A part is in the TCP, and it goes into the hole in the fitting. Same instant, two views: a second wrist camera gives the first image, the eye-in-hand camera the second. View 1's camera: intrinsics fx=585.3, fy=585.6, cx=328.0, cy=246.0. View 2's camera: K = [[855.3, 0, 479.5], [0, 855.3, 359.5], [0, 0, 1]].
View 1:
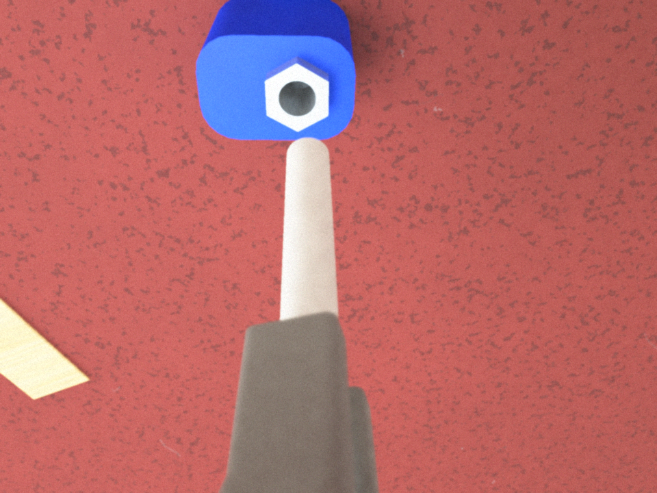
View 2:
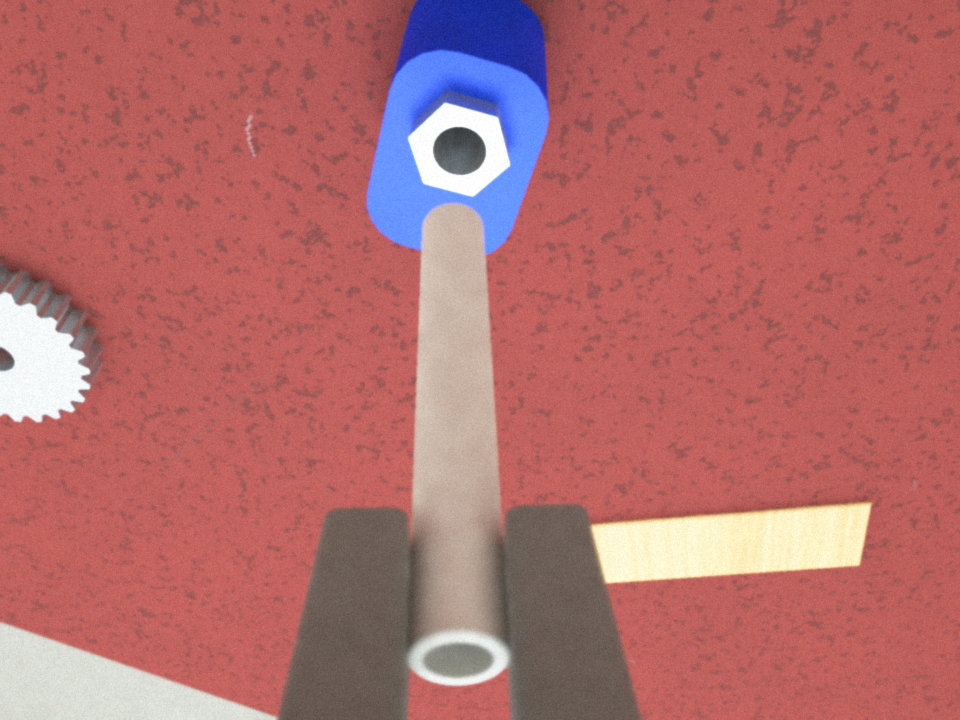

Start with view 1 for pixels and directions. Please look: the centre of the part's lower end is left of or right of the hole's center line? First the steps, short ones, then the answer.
Tip at (308, 155), hole at (297, 98)
Gap along the axis ≈ 32.4 mm
Pushed straight in, it lands at (309, 98)
Its miss has a component of 12.3 px right
Scale that way ≈ 3.58 px/mm
Offset = 12.3 / 3.58 = 3.4 mm
Answer: right

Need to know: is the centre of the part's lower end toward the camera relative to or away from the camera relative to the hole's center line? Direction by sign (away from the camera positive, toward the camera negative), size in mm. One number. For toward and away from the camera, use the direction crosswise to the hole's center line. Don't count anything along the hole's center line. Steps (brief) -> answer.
View 1: tip at (308, 155), hole at (297, 98)
View 2: tip at (453, 229), hole at (459, 151)
Let g be the gap along the axis, d the offset away from view 1's camera, and s the offset to the right in view 1
s ≈ 3.4 mm
In view 1 it looks 12.8 mm out along the axis: 0.41 g + 0.91 d - 0.02 s = 12.8
In view 2 it looks 0.4 mm across the axis (right is positive): 0.98 d + 0.2 s = 0.4
Solving: g = 32.0 mm, d = -0.3 mm
Answer: -0.3

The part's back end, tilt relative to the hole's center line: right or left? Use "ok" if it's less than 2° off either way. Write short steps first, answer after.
Tip at (308, 155)
30 mm back along its center line: (308, 239)
If it were straight, that would be at (306, 231)
The difference has a component of 3.1 px right
At about 5.07 px/mm, that's 3.1 / 5.07 = 0.6 mm
Its back end leans asin(0.6 / 30) = 1° that way, so its tip points left
Answer: ok
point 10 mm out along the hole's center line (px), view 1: (296, 114)
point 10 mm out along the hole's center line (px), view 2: (456, 177)
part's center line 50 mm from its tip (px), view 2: (456, 462)
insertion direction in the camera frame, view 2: [0.04, -0.67, 0.75]
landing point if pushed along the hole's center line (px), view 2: (463, 135)

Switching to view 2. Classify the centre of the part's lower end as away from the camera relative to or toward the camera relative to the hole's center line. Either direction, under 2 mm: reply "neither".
toward

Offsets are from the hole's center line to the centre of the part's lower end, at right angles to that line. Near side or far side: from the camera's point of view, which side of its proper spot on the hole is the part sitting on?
Near side

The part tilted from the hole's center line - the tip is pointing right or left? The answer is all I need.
left

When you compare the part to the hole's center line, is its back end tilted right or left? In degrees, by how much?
right, 4°
